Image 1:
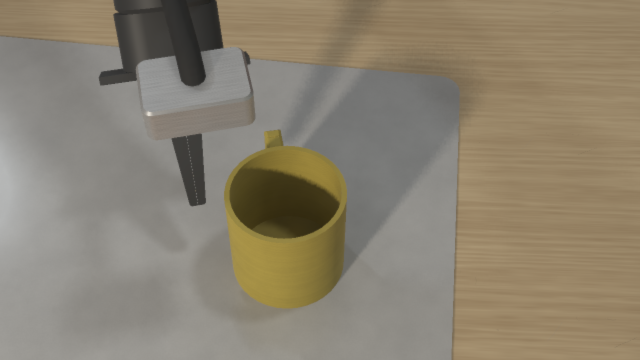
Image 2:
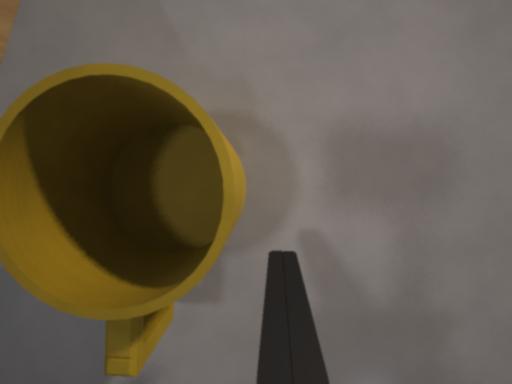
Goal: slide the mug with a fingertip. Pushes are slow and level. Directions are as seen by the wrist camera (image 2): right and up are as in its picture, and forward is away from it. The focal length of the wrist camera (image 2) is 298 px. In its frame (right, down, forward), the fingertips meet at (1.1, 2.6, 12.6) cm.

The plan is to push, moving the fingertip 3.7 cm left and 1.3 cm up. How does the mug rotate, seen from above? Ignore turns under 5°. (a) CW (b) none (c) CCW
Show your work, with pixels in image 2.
The push goes from (281, 254) to (194, 224).
In image 2, it goes mostly left.
The center of mass is at (156, 202). Projected to the push's height, it's at (144, 204).
The push's line passes through the center of mass.
Pushing left, through the center of mass, slides it with almost no turn.
Answer: b

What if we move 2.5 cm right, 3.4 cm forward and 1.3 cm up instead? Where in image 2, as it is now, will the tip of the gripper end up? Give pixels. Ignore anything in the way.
(322, 216)
